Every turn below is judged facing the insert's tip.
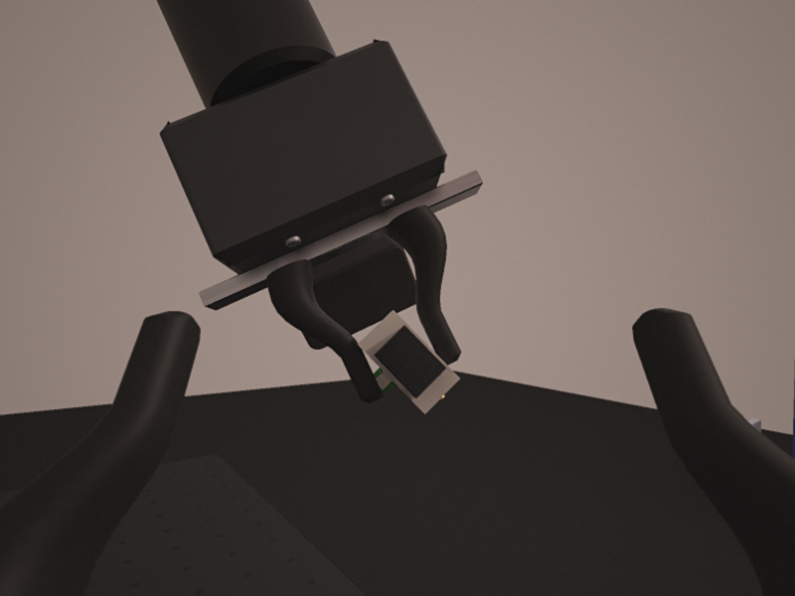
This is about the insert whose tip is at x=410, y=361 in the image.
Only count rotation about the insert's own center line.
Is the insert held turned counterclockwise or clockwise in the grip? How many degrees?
19° counterclockwise
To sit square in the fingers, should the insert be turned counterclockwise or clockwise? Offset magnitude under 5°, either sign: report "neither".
clockwise
